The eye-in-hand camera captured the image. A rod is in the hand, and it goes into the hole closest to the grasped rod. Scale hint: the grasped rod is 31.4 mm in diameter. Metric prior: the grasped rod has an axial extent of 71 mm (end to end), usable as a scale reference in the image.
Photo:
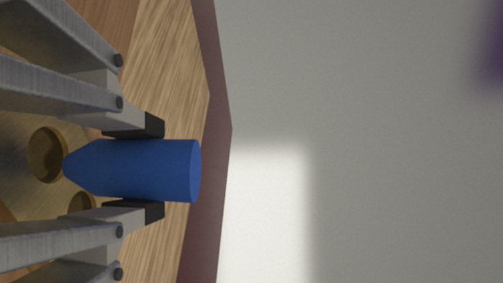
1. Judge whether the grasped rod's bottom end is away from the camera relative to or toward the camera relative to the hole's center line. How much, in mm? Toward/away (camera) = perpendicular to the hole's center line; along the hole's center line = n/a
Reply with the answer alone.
Away, 4.3 mm
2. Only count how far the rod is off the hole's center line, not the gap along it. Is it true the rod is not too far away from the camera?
No
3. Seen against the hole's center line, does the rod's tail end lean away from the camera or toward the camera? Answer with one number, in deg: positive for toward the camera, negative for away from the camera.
-4
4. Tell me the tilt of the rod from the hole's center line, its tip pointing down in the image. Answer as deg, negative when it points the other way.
-3
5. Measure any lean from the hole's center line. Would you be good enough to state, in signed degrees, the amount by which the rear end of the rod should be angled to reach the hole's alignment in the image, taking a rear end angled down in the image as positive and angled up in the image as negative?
-3°
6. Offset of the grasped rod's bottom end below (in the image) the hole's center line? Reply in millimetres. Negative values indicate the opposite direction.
6.4
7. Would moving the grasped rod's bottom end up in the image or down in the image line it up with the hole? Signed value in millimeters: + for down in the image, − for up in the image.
-6.4
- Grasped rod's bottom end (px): (69, 166)
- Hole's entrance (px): (49, 155)
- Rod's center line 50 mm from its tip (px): (155, 169)
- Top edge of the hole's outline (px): (48, 126)
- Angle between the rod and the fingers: 94 deg
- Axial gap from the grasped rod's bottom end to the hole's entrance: 9.6 mm
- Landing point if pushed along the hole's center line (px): (55, 166)
